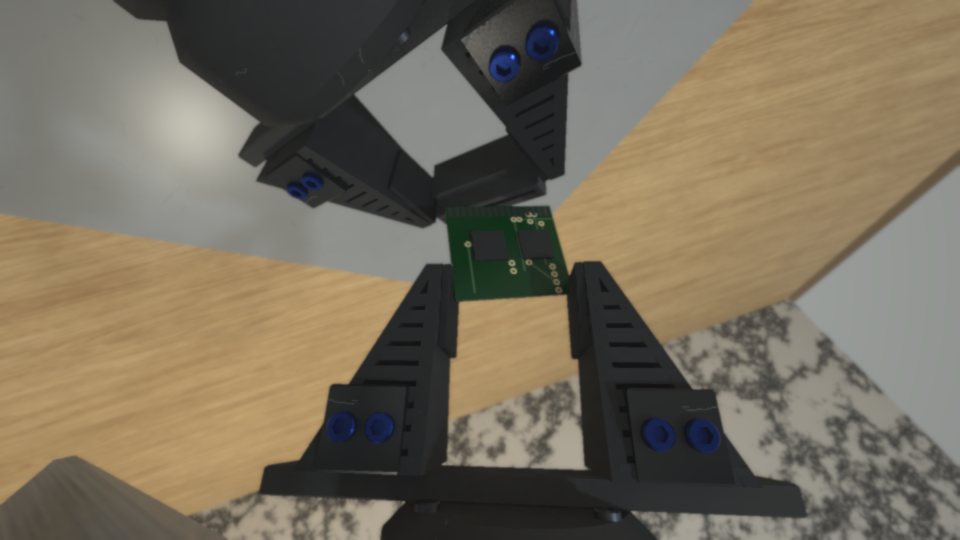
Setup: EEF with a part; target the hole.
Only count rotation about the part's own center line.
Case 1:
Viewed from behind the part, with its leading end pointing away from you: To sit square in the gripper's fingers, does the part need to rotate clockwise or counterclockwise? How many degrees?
counterclockwise, 14 deg
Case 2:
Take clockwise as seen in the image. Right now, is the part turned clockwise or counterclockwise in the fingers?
clockwise
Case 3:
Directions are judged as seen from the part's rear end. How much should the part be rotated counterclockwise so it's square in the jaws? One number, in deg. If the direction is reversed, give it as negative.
14
